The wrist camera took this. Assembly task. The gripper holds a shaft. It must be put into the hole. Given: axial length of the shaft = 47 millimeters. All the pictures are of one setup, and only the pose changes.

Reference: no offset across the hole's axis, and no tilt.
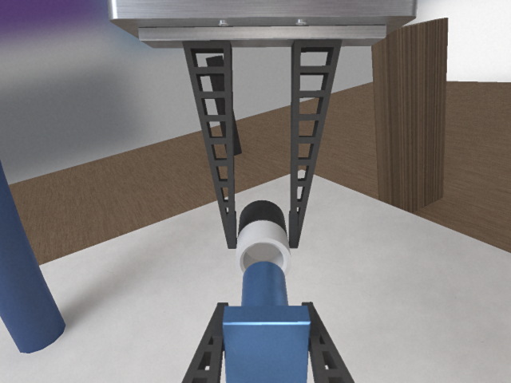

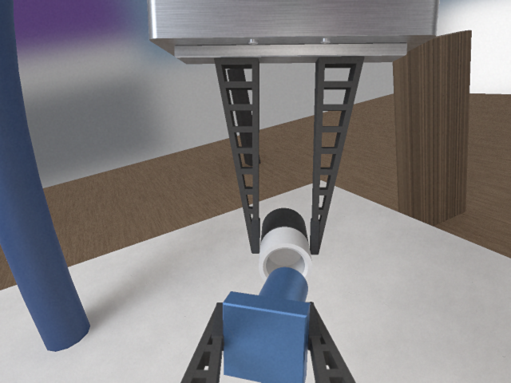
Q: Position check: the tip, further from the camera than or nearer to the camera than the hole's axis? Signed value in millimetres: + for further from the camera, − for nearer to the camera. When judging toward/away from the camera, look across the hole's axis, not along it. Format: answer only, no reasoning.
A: -3

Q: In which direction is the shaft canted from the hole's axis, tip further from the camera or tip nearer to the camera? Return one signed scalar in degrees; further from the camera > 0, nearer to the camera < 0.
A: 8

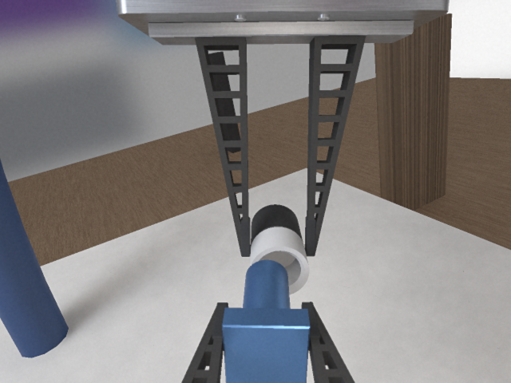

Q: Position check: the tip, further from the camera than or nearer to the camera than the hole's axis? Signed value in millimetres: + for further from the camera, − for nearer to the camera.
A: -1

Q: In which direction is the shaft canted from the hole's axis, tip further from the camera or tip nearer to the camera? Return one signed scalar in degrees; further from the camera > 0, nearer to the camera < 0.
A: -2

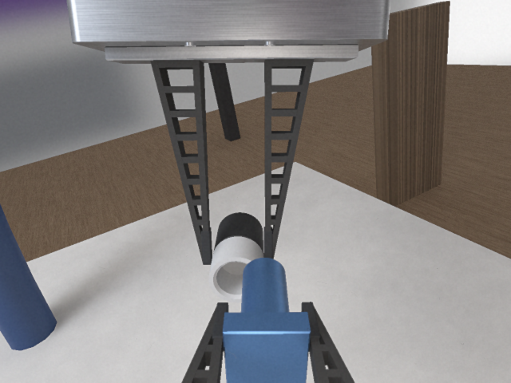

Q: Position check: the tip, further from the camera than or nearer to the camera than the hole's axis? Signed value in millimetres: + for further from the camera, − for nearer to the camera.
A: -13

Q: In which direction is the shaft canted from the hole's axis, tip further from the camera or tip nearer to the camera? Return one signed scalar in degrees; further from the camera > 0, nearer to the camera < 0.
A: -4

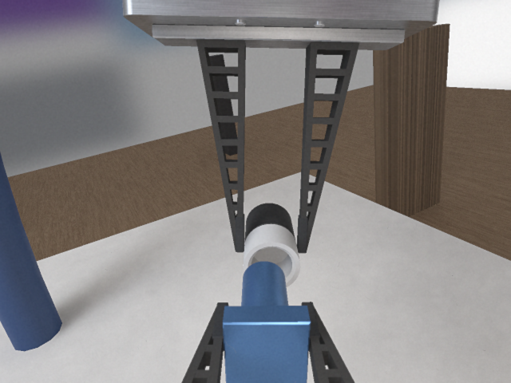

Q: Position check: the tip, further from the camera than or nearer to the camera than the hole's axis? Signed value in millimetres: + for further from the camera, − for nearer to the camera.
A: -1

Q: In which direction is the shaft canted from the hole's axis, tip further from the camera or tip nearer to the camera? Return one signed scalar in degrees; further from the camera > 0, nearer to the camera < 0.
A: 0

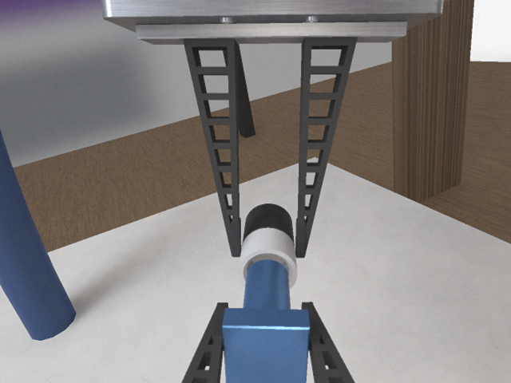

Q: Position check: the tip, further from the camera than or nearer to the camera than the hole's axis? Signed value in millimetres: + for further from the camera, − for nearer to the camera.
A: -2

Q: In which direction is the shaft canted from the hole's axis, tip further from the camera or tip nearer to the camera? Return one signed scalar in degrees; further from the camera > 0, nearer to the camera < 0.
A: 0
